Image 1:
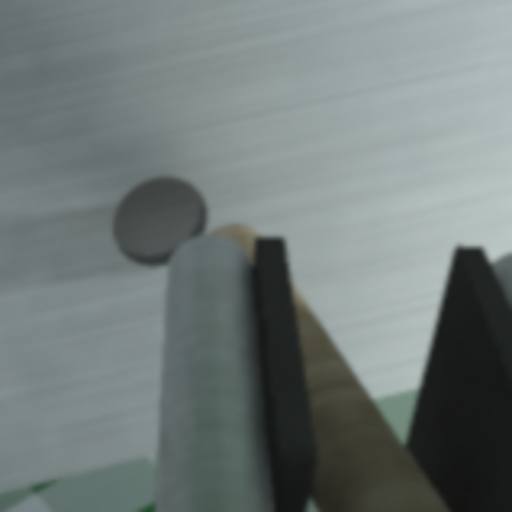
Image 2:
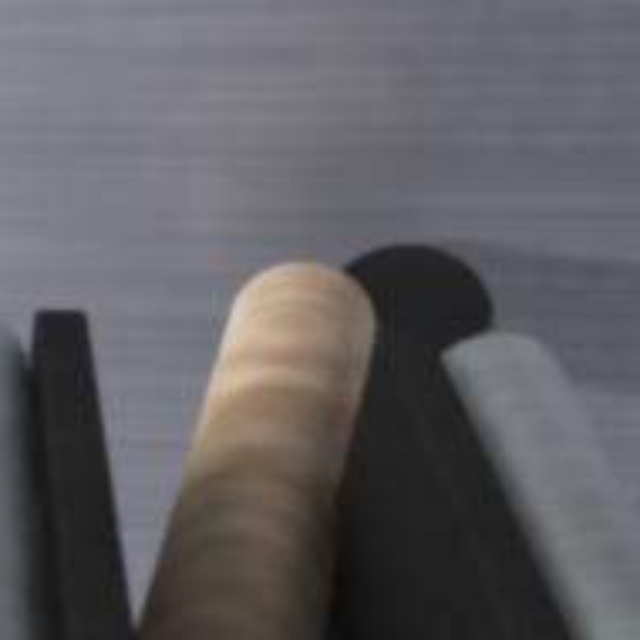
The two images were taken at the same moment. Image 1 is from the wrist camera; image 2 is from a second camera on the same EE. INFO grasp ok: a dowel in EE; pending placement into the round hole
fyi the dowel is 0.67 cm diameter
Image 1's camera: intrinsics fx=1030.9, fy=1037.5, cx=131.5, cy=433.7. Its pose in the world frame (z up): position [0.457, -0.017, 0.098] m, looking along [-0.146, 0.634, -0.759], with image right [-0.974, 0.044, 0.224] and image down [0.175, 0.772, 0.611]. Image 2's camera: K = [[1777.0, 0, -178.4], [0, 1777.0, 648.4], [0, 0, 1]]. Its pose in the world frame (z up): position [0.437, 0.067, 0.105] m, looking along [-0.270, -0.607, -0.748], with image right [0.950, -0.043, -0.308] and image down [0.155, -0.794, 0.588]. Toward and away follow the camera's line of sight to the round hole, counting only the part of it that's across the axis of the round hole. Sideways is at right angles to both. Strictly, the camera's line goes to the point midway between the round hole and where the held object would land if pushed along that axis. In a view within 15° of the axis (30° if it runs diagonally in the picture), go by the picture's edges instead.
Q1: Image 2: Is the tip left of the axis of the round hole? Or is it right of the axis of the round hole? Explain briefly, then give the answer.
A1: Tip at (302, 323), round hole at (403, 323)
Gap along the axis ≈ 4.5 mm
Pushed straight in, it lands at (312, 282)
Its miss has a component of 97.4 px left
Scale that way ≈ 20.85 px/mm
Offset = 97.4 / 20.85 = 4.7 mm
So: left
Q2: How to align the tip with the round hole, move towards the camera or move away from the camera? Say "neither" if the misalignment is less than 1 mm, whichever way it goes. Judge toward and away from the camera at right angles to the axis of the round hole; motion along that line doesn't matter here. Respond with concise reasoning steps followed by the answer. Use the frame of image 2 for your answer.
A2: Image 2: tip at (302, 323), round hole at (403, 323)
Image 1: tip at (227, 257), round hole at (160, 222)
Let g be the gap along the axis, d the offset away from image 2's camera, and s the offset to the right in image 2
s ≈ -4.7 mm
In image 2 it looks 0.4 mm out along the axis: 0.45 g + 0.89 d + 0.05 s = 0.4
In image 1 it looks 5.2 mm out along the axis: 0.51 g - 0.78 d - 0.37 s = 5.2
Solving: g = 4.4 mm, d = -1.5 mm
So: away
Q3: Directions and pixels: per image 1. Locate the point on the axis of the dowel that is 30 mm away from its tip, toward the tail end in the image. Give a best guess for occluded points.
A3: (370, 493)
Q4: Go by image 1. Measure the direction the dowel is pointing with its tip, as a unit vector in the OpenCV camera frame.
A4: [-0.22, -0.61, 0.76]
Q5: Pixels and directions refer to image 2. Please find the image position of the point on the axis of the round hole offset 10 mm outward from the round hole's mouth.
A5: (389, 422)
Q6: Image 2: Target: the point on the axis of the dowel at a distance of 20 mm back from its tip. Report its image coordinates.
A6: (249, 551)
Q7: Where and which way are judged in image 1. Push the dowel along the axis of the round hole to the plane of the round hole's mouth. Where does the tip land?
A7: (212, 232)
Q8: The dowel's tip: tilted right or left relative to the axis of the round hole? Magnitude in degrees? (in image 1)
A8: 0 deg
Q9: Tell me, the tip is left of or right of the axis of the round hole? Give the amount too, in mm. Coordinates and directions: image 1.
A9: right, 3.4 mm
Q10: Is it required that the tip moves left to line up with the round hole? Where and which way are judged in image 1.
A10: yes
